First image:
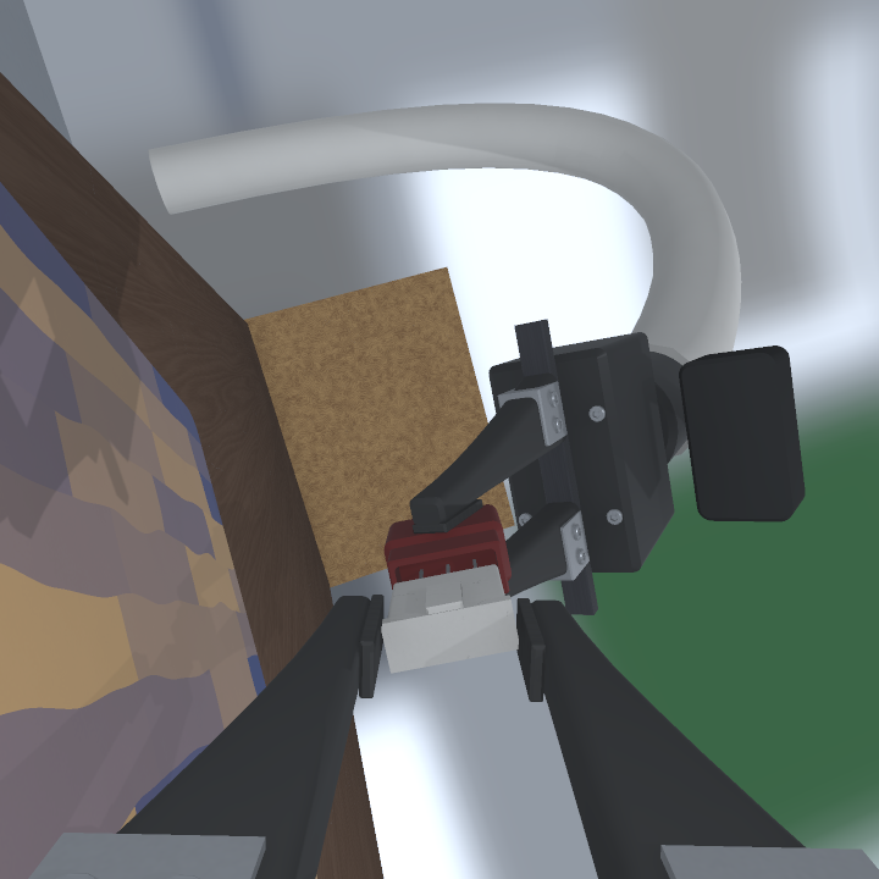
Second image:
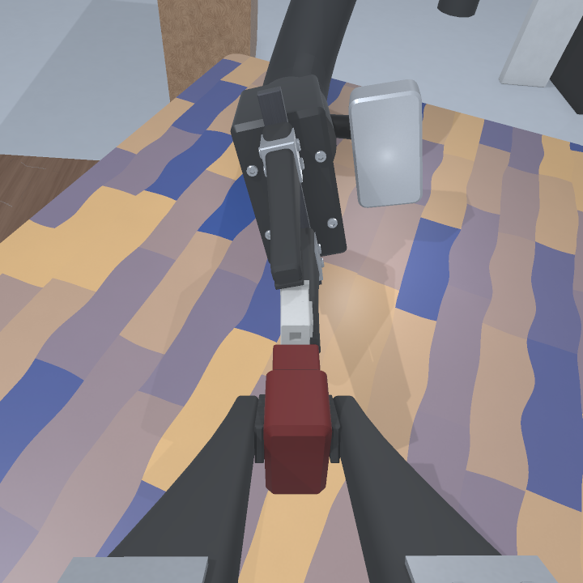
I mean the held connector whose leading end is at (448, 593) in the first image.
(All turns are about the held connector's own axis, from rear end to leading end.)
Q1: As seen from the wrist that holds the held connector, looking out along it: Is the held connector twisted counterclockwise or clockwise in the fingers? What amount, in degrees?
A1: 13° counterclockwise
